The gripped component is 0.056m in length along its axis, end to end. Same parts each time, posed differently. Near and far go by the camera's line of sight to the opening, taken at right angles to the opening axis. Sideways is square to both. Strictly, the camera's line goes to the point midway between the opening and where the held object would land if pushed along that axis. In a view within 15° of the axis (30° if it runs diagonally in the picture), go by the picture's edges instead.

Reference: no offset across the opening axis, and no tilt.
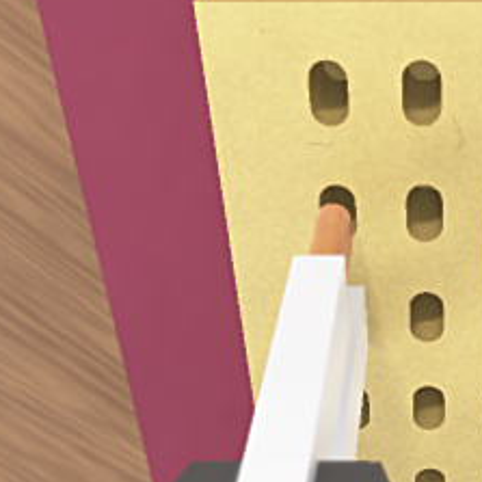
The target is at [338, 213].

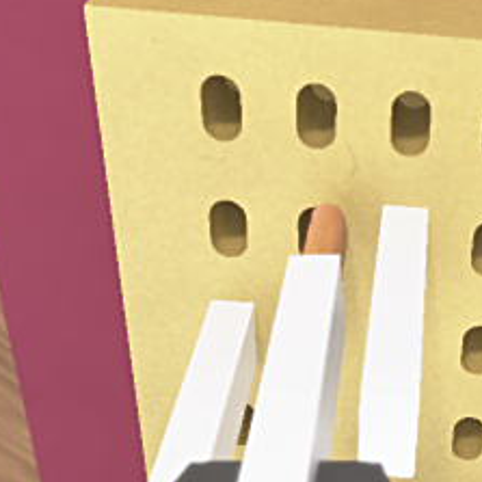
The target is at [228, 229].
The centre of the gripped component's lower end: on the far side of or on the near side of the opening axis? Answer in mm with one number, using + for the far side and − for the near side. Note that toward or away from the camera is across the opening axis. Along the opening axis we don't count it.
-5.0
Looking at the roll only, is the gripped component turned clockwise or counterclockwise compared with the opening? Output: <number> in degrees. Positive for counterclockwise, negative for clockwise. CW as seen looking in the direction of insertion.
5

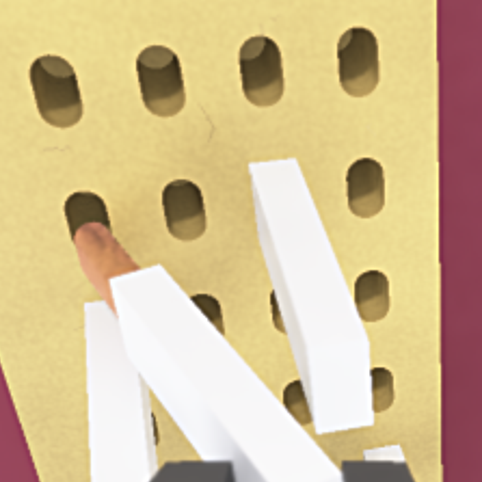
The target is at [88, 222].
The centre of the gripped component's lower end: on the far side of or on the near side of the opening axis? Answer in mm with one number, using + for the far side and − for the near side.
3.0
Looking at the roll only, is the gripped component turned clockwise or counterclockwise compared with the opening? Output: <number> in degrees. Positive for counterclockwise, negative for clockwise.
0
